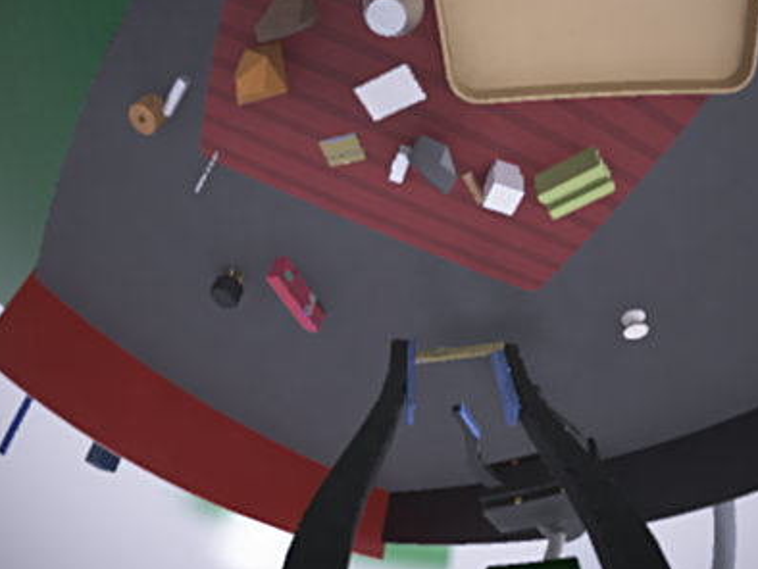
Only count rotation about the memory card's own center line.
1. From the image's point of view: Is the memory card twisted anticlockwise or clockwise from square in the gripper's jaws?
Anticlockwise
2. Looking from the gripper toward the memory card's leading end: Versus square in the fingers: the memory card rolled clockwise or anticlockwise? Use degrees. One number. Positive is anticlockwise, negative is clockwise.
9
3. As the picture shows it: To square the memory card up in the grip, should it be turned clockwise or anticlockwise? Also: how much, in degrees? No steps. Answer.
9° clockwise
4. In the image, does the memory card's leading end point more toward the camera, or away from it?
Away
